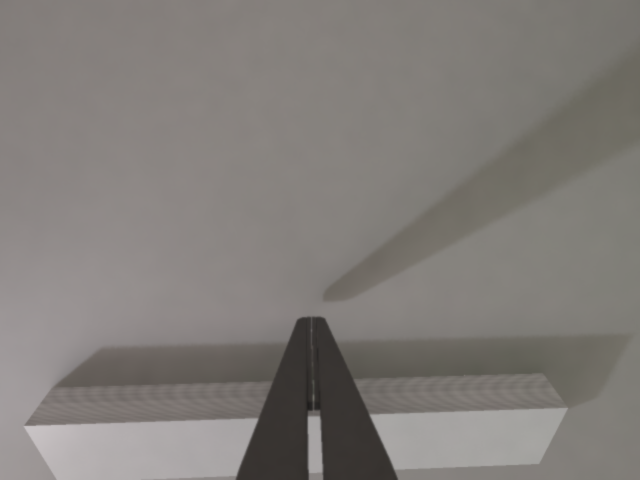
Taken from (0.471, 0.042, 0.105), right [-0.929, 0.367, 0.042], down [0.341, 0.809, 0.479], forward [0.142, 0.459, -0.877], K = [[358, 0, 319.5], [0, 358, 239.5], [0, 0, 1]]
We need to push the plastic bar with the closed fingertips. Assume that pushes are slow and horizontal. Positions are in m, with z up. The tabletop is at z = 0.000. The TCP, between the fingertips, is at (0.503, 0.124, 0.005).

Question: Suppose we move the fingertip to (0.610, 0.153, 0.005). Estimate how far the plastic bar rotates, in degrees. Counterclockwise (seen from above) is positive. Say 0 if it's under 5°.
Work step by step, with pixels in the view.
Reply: The push goes from (311, 320) to (109, 441).
In the view, it goes mostly left.
The center of mass is at (304, 427). Projected to the push's height, it's at (304, 419).
The push's line passes above the center of mass.
Pushing left, above the center of mass, turns it counterclockwise.
Answer: 14
